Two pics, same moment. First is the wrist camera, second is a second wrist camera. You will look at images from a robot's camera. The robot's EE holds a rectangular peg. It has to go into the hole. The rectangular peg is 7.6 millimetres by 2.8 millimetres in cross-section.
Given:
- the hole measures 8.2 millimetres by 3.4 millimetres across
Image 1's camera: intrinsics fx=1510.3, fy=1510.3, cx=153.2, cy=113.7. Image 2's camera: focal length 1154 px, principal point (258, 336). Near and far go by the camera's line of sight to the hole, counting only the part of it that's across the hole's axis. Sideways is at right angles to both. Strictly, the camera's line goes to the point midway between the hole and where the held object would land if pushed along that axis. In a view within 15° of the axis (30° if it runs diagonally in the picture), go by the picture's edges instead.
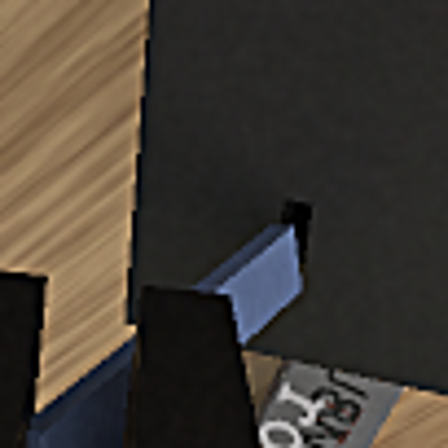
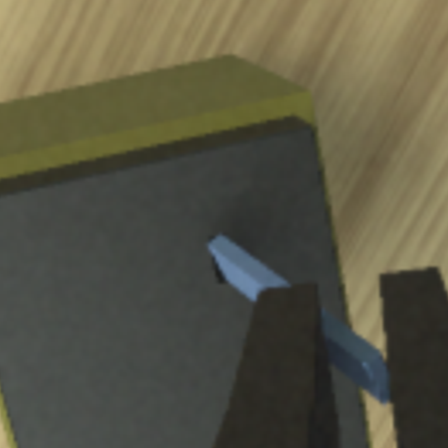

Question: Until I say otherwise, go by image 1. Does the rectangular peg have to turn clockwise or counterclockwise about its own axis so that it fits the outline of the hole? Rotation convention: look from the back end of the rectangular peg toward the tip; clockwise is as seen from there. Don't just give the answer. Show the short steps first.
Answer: Across its tip, its midline runs from (283, 224) to (291, 288)
Matched to the hole, that would run from (293, 226) to (282, 286)
So it's rolled about 17° counterclockwise
=> Clockwise
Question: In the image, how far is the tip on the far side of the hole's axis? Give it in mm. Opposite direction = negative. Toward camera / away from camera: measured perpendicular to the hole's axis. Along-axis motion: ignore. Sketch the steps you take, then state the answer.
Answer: Image 1: tip at (287, 256), hole at (294, 231)
Image 2: tip at (223, 256), hole at (222, 259)
Let g be the gap along the axis, d the offset away from image 1's camera, and s the offset to the right in image 1
s ≈ 0.2 mm
In image 1 it looks 2.9 mm out along the axis: 0.56 g + 0.83 d = 2.9
In image 2 it looks -0.3 mm out along the axis: 0.26 g - 0.87 d - 0.41 s = -0.3
Solving: g = 3.3 mm, d = 1.2 mm
=> 1.2
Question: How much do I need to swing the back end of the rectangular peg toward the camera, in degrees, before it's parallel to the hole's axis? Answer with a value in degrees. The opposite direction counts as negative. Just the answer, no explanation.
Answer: -6
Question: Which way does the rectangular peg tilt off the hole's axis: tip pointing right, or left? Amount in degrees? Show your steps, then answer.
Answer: Tip at (287, 256)
30 mm back along its center line: (160, 366)
If it were straight, that would be at (229, 427)
The difference has a component of 85.0 px left
At about 10.5 px/mm, that's 85.0 / 10.5 = 8.1 mm
Its back end leans asin(8.1 / 30) = 16° that way, so its tip points right
=> 16 degrees right
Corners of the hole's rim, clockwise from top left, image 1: (283, 198), (313, 204), (304, 264), (275, 258)
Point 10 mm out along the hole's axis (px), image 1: (277, 280)
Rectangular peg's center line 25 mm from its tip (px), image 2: (290, 308)
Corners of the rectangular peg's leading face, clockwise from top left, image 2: (206, 243), (220, 233), (239, 269), (226, 279)
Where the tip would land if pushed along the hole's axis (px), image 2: (220, 252)
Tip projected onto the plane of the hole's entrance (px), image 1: (293, 241)
